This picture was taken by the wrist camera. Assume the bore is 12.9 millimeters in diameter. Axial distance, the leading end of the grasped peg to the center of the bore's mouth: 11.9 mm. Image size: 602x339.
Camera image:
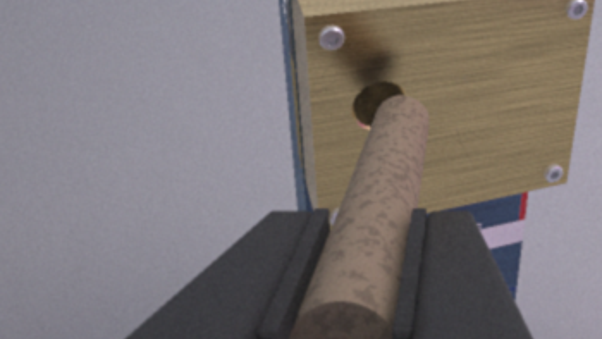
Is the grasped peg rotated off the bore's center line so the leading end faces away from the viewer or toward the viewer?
Away
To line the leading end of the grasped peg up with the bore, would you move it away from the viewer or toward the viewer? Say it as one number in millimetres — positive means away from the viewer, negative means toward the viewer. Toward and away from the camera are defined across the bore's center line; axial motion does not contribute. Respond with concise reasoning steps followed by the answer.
Leading end at [402, 121], bore at [380, 106]
Gap along the axis ≈ 11.9 mm
Pushed straight in, it lands at [388, 94]
Its miss has a component of 6.9 px toward the viewer
Scale that way ≈ 3.39 px/mm
Offset = 6.9 / 3.39 = 2.0 mm
Final answer: 2.0
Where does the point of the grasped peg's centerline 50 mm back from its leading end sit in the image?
[374, 228]
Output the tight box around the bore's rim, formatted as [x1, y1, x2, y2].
[354, 83, 405, 128]
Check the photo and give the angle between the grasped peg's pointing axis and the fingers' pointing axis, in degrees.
0 deg
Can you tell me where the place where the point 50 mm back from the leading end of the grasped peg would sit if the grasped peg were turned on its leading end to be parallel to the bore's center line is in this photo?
[484, 286]
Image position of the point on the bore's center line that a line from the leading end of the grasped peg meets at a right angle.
[393, 133]
